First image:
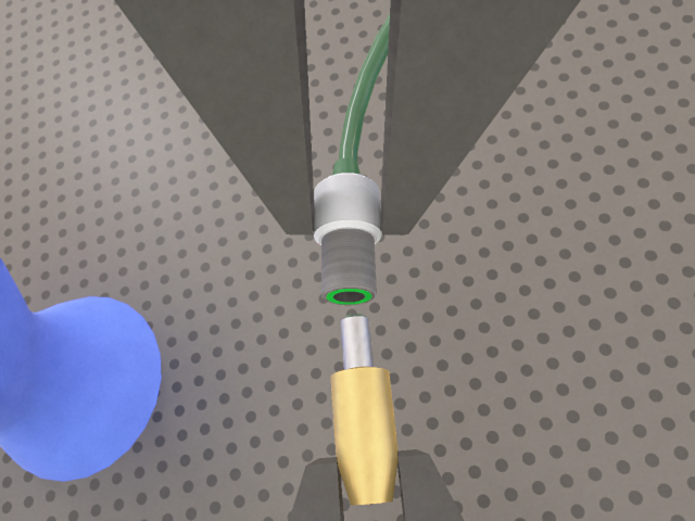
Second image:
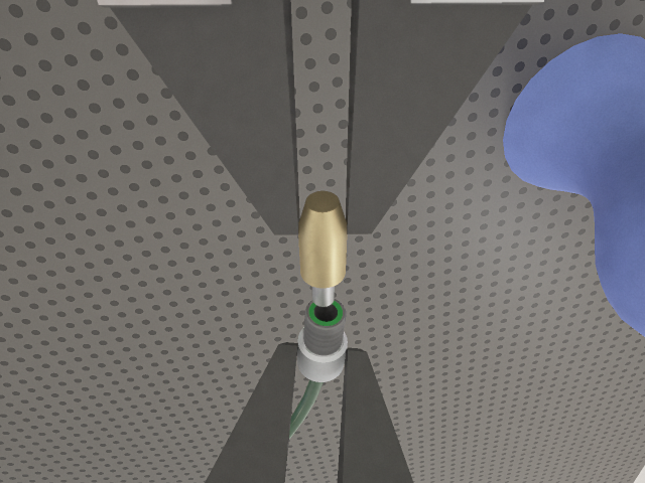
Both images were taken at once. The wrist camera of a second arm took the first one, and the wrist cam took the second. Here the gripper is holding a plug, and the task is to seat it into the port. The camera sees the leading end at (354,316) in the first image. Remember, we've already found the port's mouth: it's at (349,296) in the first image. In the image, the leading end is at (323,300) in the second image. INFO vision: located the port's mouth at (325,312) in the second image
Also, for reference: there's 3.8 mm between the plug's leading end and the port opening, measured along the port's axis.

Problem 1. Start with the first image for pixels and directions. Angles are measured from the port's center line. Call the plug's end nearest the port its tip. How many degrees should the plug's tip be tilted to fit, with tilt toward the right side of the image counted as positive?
4°
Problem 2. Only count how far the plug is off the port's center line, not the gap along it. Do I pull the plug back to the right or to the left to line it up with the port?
left
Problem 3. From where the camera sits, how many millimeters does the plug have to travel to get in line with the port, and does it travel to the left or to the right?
0.9 mm, to the left
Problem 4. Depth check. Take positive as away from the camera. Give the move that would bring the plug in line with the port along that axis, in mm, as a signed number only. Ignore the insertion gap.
-0.8
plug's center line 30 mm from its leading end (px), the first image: (370,488)
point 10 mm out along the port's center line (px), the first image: (350,348)
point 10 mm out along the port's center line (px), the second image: (328,286)
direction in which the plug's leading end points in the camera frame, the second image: [0.01, 0.71, 0.70]
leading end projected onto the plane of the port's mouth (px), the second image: (322,309)
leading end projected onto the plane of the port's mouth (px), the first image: (353,298)
